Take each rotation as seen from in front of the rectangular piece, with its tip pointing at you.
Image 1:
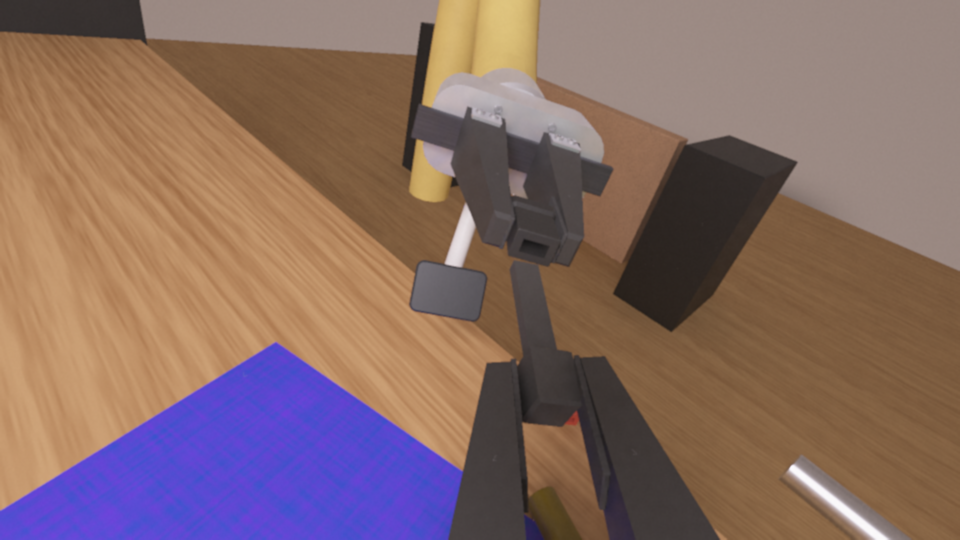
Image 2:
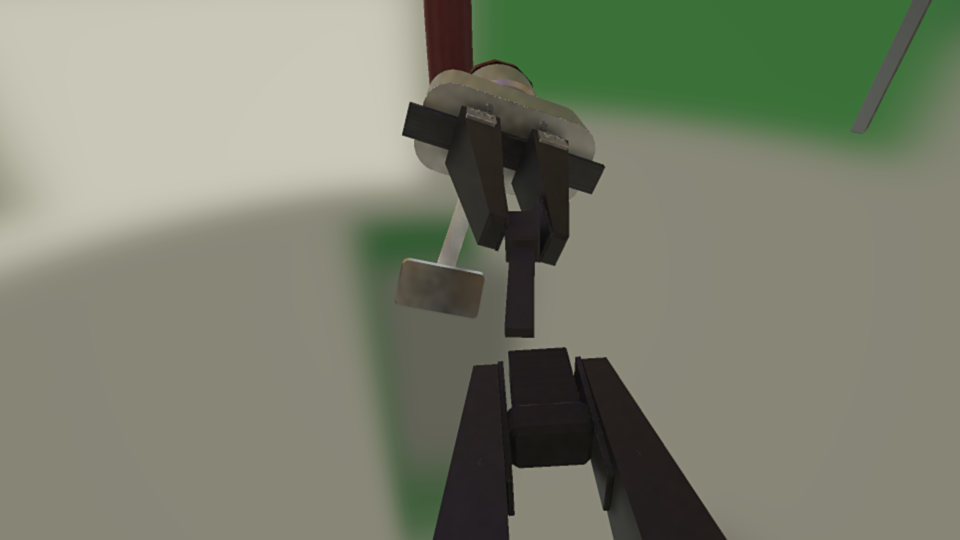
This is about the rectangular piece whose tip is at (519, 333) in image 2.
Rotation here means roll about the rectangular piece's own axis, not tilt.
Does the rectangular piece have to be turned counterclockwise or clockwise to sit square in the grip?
Clockwise
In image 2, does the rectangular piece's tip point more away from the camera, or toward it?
Toward
